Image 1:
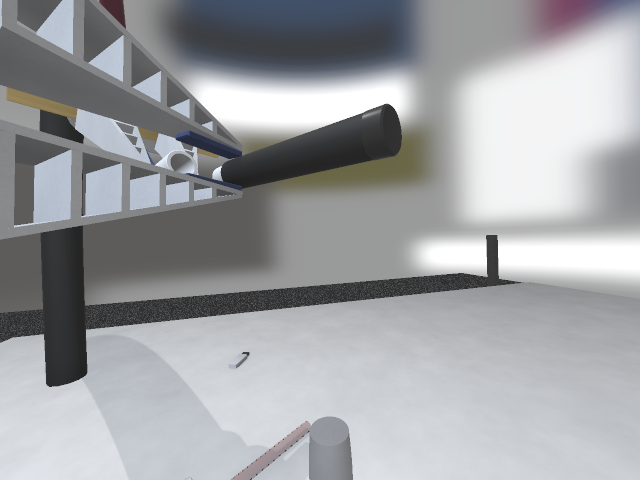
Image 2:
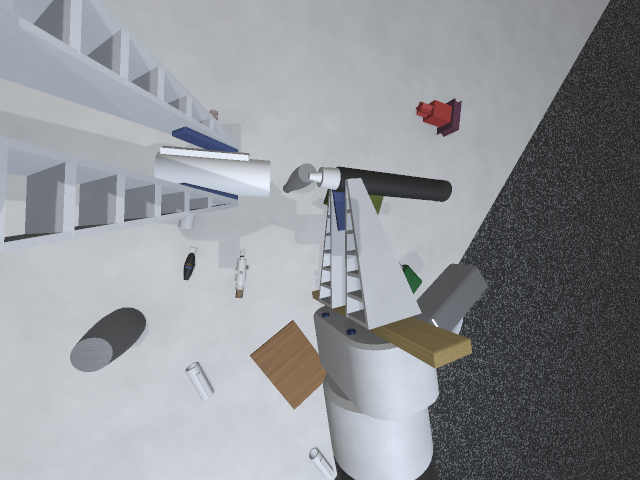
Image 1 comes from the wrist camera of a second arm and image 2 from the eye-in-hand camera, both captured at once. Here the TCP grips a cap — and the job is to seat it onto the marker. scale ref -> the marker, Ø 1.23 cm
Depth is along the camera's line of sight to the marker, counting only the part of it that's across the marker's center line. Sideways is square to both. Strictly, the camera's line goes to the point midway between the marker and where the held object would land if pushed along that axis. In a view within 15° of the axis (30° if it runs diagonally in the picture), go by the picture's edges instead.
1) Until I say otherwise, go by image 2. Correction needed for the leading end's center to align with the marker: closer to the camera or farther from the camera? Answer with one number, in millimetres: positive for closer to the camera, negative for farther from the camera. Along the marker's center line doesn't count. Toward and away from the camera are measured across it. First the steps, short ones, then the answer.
Image 2: leading end at (269, 179), marker at (308, 176)
Image 1: leading end at (182, 165), marker at (215, 180)
Let g be the gap along the axis, d the offset away from image 2's camera, and s the offset downward in image 2
s ≈ 3.8 mm
In image 2 it looks 18.4 mm out along the axis: 0.95 g + 0.3 d = 18.4
In image 1 it looks -12.8 mm across the axis (down is positive): 0.99 d - 0.16 s = -12.8
Solving: g = 23.3 mm, d = -12.3 mm
Final answer: -12.3
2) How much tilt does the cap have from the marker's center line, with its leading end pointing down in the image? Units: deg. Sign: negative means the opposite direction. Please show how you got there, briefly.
Leading end at (269, 179)
30 mm back along its center line: (201, 174)
If it were straight, that would be at (200, 172)
The difference has a component of 2.6 px down in the image
At about 2.32 px/mm, that's 2.6 / 2.32 = 1.1 mm
Its tail end leans asin(1.1 / 30) = 2° that way, so its leading end points up in the image
Final answer: -2
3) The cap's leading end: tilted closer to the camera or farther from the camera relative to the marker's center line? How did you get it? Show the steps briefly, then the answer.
If it were straight, the cap would be seen about 81° from end-on
It's seen about 88° from end-on
Its tail end leans 88 - 81 = 7° farther from the camera, so its leading end points closer to the camera
Final answer: Closer
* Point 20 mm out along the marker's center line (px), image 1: (197, 185)
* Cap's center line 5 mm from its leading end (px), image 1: (179, 167)
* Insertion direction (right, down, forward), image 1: [0.78, 0.00, -0.63]
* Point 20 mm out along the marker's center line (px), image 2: (272, 171)
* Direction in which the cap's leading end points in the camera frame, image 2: [0.97, 0.01, 0.23]
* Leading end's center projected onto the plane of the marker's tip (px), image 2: (315, 184)
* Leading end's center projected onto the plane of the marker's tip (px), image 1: (203, 156)
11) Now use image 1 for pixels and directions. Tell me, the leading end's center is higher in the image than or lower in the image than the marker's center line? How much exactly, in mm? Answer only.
Higher, 12.9 mm
